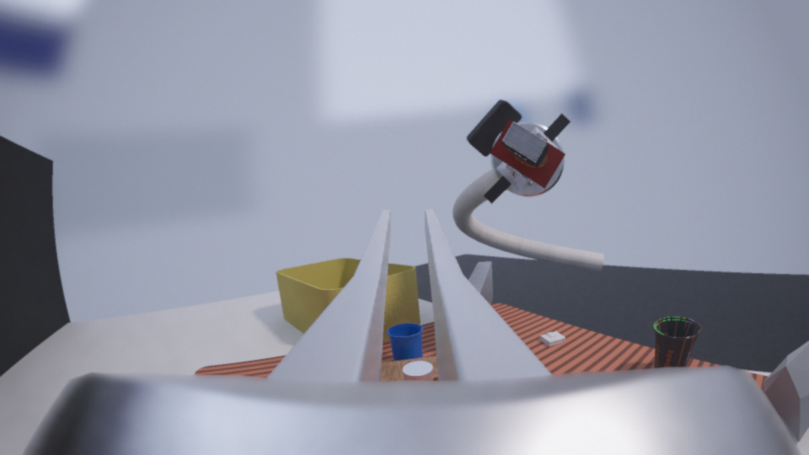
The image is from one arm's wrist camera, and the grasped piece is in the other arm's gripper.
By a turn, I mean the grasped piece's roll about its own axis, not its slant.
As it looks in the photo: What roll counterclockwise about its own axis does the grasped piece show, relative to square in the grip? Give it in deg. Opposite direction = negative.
13
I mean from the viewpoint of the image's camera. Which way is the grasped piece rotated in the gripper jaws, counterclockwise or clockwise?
Counterclockwise
